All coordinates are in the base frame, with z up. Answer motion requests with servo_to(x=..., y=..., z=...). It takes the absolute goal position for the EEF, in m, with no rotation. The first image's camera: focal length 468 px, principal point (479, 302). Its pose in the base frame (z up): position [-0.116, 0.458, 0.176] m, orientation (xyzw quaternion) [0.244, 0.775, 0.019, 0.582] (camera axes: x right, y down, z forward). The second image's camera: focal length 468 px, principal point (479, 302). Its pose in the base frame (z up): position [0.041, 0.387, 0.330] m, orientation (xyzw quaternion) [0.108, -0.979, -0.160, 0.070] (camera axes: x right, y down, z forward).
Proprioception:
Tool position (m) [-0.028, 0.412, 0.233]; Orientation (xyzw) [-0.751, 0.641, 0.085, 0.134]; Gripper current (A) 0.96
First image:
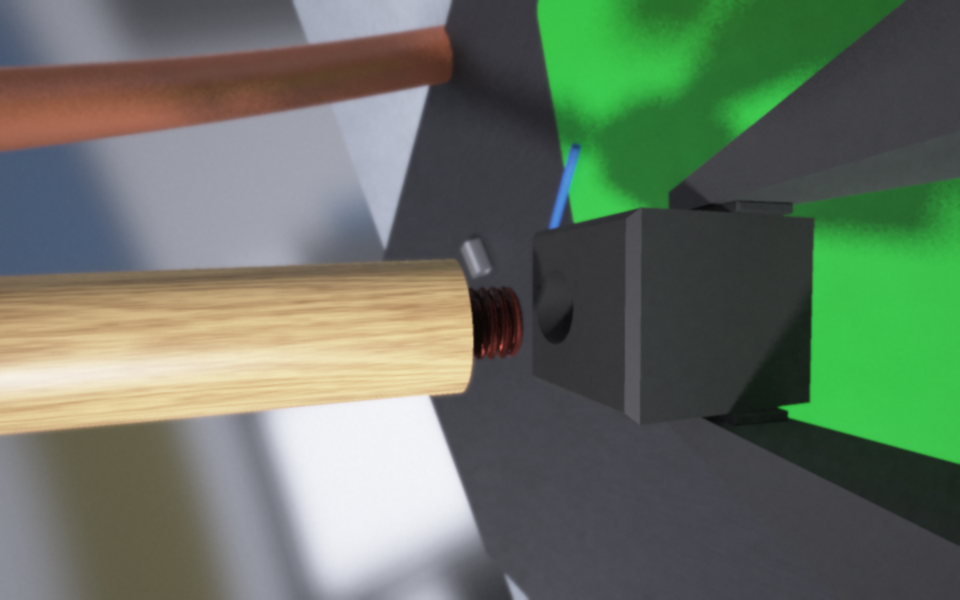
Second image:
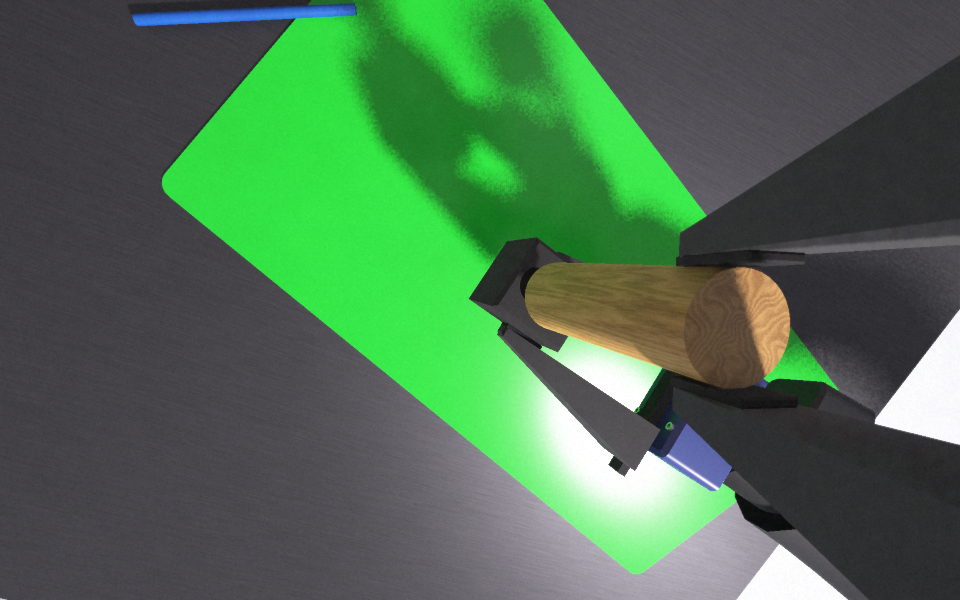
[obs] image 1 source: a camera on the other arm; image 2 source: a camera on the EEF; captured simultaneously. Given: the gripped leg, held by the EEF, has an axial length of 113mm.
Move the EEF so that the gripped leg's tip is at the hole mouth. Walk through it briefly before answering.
Now at [-0.028, 0.412, 0.233]
Move by [0.002, 0.000, -0.012]
x: -0.028 + 0.002 = -0.026
y: 0.412 + 0.000 = 0.412
z: 0.233 - 0.012 = 0.221
=> servo_to(x=-0.026, y=0.412, z=0.221)
